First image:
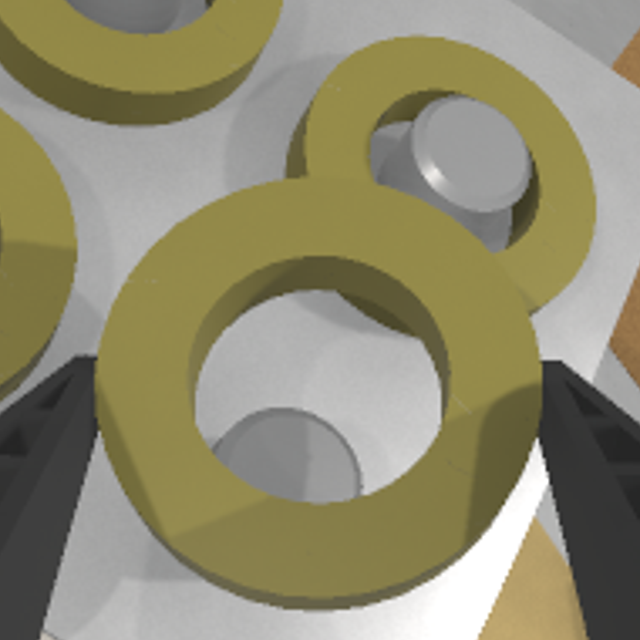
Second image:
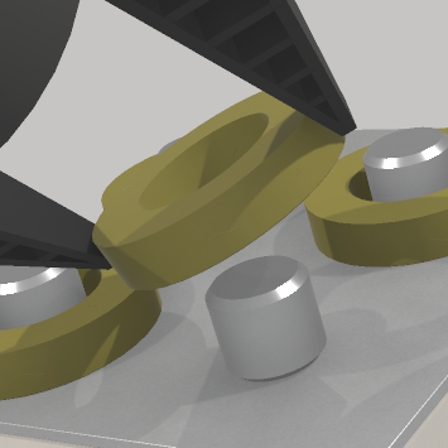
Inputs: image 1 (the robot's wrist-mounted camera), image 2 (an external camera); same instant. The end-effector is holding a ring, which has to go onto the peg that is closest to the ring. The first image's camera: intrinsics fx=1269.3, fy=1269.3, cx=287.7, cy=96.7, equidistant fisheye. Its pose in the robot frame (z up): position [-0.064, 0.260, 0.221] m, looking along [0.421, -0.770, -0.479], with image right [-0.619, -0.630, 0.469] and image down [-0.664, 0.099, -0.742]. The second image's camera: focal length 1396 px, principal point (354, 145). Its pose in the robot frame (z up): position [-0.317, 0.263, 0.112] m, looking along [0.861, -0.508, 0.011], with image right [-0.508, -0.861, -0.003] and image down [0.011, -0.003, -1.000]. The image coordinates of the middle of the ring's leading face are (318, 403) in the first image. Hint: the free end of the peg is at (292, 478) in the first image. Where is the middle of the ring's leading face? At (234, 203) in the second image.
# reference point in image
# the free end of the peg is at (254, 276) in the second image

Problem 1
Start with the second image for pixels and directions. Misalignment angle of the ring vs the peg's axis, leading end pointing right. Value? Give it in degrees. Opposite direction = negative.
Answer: 18

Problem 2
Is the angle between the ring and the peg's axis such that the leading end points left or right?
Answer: right

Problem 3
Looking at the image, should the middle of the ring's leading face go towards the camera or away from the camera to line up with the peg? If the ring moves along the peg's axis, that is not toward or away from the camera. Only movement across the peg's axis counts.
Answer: towards

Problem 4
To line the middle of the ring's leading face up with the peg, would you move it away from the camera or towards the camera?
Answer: towards
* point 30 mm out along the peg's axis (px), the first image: (360, 423)
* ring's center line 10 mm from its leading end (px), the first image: (318, 381)
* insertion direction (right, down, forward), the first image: [-0.30, 0.51, 0.80]
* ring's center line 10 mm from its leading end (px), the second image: (210, 170)
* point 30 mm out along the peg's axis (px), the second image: (220, 160)
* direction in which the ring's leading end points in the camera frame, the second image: [0.53, 0.79, 0.30]
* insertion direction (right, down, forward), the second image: [0.23, 0.91, 0.34]
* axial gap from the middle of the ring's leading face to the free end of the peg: 16.2 mm
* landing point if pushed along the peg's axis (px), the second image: (252, 264)
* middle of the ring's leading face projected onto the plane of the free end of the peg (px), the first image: (285, 434)
